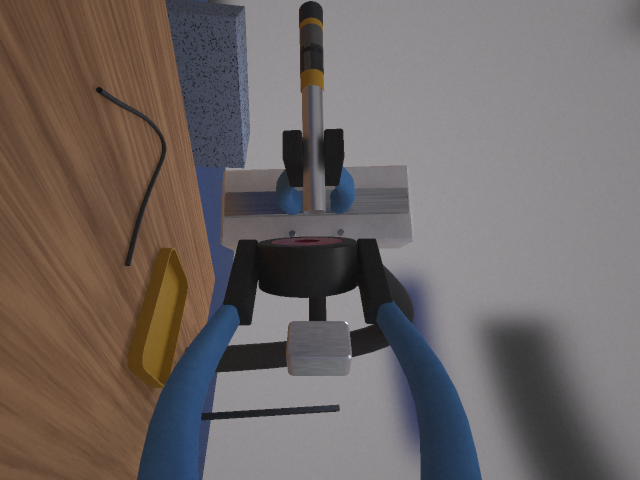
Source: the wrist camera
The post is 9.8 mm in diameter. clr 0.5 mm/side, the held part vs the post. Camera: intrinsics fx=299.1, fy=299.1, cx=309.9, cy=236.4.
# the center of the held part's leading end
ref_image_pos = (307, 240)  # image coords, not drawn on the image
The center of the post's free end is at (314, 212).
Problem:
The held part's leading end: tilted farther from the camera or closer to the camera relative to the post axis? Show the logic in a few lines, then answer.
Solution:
If it were straight, the held part would be seen about 84° from end-on
It's seen about 96° from end-on
Its tail end leans 96 - 84 = 12° farther from the camera, so its leading end points closer to the camera
So: closer
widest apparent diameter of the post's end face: 22 px
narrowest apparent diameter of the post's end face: 4 px
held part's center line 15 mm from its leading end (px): (308, 275)
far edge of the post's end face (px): (314, 214)
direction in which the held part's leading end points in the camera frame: [-0.02, -1.00, -0.10]
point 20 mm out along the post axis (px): (315, 257)
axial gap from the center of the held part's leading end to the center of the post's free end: 13.1 mm
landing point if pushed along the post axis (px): (306, 210)
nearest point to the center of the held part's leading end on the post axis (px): (315, 241)
